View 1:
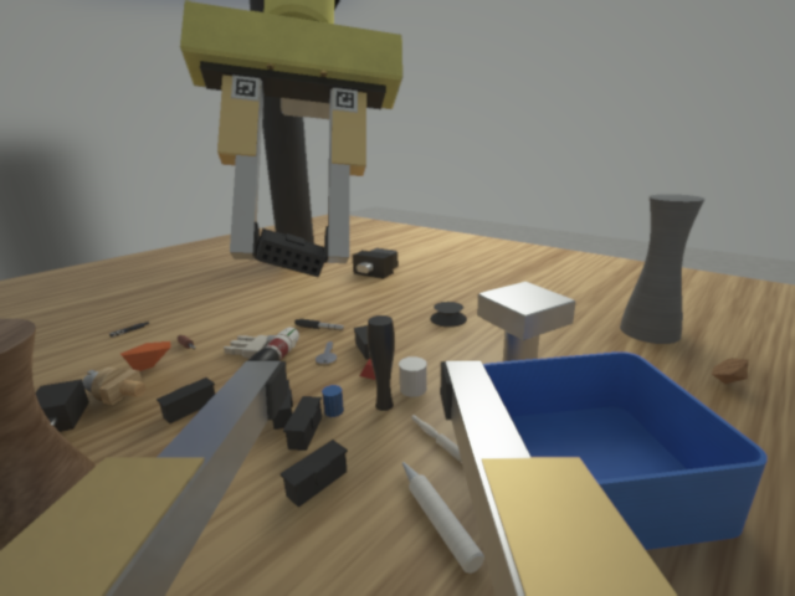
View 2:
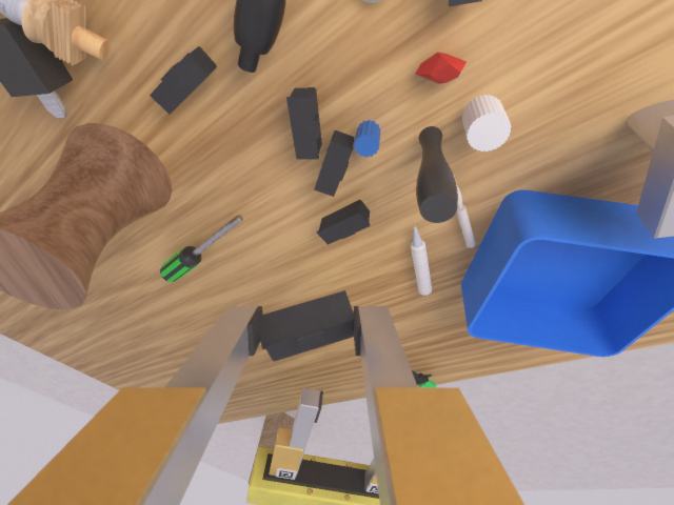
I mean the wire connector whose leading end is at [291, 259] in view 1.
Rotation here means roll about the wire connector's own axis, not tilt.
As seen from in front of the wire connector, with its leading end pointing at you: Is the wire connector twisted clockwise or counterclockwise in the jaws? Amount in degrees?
clockwise, 16.7°

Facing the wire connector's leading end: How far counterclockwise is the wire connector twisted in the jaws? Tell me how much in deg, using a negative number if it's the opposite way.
-16.7
